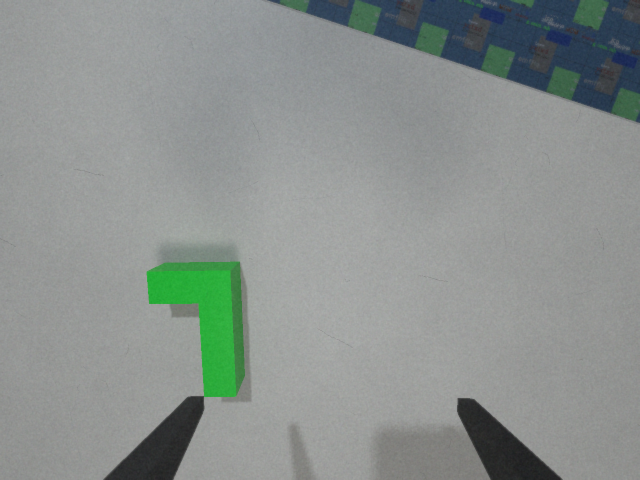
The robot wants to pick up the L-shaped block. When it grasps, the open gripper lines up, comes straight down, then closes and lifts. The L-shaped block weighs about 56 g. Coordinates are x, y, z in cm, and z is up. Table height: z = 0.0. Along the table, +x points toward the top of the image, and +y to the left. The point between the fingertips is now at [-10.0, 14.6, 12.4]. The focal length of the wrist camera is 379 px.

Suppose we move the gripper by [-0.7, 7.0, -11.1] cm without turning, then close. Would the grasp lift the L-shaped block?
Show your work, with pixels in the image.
Open fingertips: [150, 316] and [289, 316]
Their height above the table: 1.4 cm
Way in: clear.
The fingers overlap it by 1.3 cm from their tips.
Width at the pads: 2.0 cm
Once gripped, the pads press on it head-on.
Weight: about 56 g
Center of mass: [211, 315], 0.6 cm horizontally from the middle of where it's gripped
The pads can hold that.
Answer: Yes.

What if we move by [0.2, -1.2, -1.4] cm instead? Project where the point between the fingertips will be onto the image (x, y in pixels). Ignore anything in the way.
[361, 378]

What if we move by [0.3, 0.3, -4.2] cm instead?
[321, 346]

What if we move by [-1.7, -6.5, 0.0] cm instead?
[511, 448]

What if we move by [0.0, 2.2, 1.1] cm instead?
[263, 421]

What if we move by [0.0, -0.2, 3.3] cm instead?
[339, 471]

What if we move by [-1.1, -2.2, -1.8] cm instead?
[382, 403]

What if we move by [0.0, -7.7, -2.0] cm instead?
[518, 376]
